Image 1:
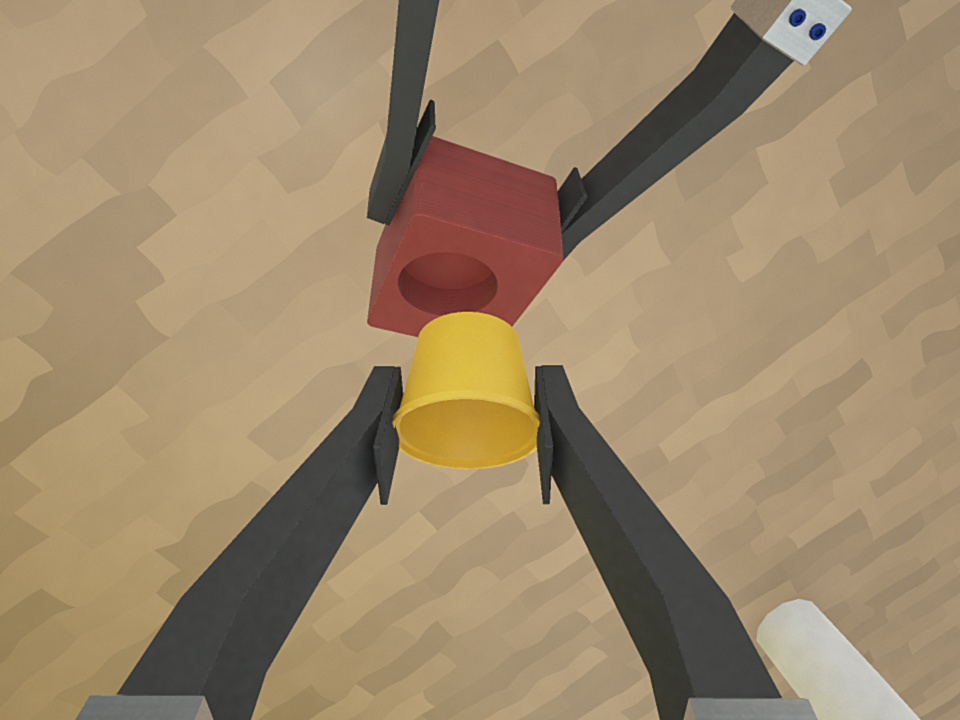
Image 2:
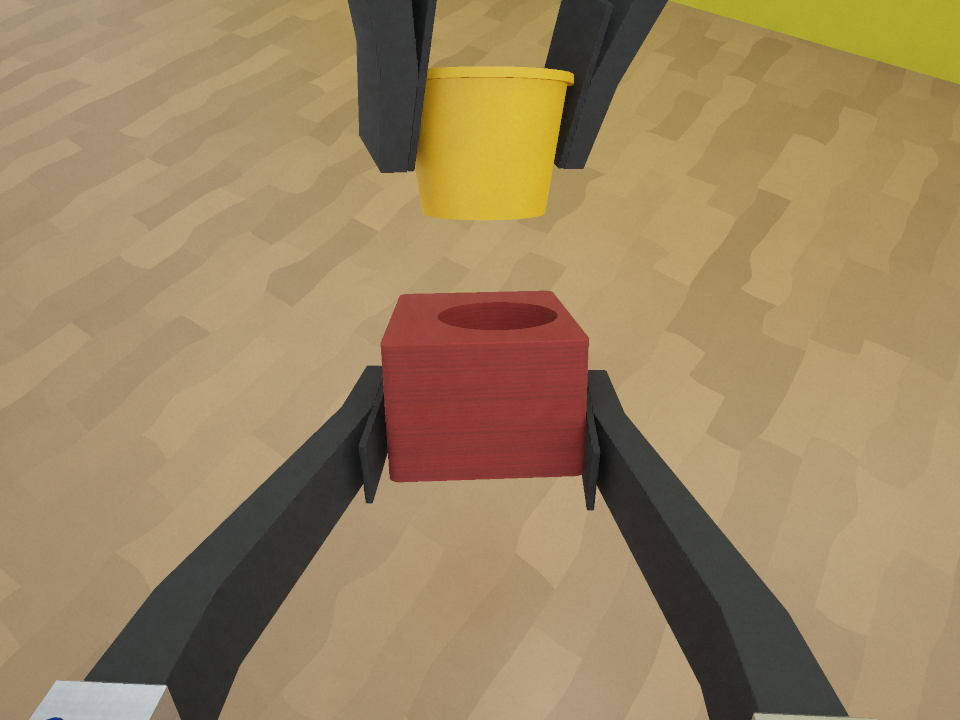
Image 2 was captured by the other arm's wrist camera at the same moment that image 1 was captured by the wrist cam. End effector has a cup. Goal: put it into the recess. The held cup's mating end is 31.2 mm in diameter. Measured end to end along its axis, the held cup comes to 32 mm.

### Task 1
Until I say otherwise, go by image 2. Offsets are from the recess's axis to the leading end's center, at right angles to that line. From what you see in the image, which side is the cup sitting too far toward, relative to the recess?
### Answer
The left
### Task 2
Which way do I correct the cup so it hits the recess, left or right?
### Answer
right
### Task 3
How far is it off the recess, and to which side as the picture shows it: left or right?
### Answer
3 mm to the left
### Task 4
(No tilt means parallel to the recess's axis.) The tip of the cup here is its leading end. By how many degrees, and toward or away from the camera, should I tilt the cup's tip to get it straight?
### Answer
2.1 degrees, toward the camera.
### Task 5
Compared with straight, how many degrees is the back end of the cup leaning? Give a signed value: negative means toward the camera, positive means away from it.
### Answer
-2.1°
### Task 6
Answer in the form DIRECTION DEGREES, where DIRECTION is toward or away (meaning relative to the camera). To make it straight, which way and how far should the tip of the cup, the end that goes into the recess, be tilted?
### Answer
toward 2.1
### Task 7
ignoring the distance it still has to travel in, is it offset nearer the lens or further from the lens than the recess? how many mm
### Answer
nearer the lens, 11 mm
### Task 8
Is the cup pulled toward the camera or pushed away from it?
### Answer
pulled
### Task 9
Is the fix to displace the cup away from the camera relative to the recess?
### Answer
Yes
